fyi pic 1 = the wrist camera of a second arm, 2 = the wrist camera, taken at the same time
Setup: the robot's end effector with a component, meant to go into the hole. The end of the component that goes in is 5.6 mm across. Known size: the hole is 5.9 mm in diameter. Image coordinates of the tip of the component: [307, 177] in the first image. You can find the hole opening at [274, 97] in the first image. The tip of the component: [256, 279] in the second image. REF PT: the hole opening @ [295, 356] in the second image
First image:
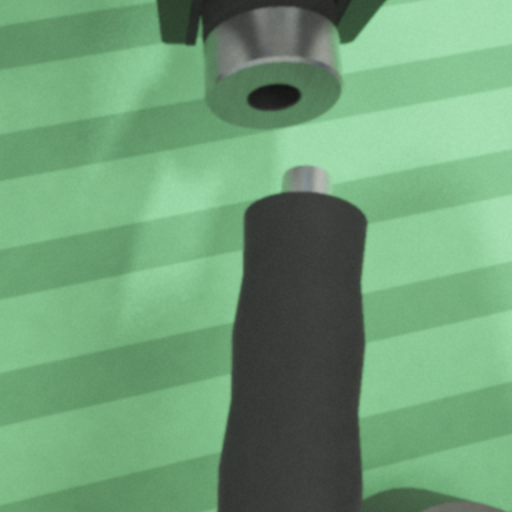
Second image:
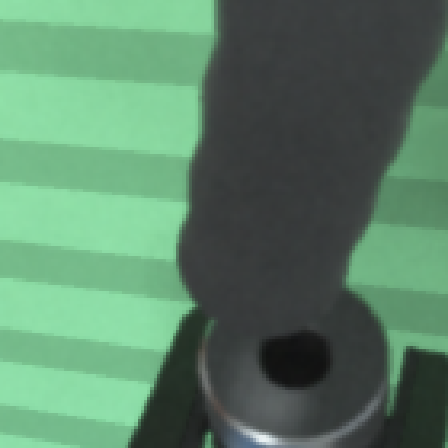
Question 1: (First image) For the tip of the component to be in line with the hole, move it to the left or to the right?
left
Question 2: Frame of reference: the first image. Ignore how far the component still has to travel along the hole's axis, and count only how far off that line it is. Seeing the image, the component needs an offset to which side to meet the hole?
The left
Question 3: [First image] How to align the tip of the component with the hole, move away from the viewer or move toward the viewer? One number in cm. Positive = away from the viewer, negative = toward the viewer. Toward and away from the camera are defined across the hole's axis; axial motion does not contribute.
-0.25
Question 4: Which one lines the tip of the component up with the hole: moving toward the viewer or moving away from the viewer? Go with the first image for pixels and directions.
toward
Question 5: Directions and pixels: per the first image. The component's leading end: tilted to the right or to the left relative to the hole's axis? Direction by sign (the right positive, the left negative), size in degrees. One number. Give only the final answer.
7
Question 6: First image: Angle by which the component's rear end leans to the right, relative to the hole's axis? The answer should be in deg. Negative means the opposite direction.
-7
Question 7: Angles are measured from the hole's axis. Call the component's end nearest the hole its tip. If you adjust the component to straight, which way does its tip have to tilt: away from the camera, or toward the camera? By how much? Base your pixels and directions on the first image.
Toward the camera, 8 degrees
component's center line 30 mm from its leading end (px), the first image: [291, 441]
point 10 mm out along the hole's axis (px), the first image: [280, 175]
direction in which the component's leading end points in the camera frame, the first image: [0.16, -0.86, 0.48]
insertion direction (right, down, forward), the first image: [0.00, -0.92, 0.39]
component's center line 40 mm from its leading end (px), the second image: [317, 60]
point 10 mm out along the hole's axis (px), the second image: [292, 303]
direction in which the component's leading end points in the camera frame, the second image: [-0.01, 0.26, 0.97]
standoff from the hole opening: 0.94 cm
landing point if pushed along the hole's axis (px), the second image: [260, 330]
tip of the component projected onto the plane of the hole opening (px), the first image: [300, 105]
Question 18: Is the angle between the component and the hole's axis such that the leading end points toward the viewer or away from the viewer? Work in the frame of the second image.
away
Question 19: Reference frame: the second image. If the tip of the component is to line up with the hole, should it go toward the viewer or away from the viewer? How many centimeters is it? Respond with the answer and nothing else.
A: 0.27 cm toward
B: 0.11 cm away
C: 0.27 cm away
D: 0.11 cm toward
A
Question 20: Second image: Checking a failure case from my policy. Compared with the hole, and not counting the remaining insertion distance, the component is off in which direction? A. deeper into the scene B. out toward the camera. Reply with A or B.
A
